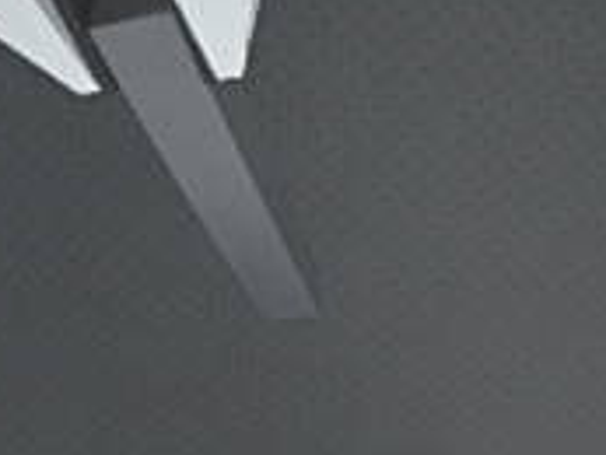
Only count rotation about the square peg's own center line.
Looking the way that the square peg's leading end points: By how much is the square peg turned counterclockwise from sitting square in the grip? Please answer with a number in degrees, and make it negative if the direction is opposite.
5
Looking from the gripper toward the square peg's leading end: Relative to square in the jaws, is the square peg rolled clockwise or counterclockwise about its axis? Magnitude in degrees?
5° counterclockwise
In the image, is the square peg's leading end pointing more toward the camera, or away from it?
away
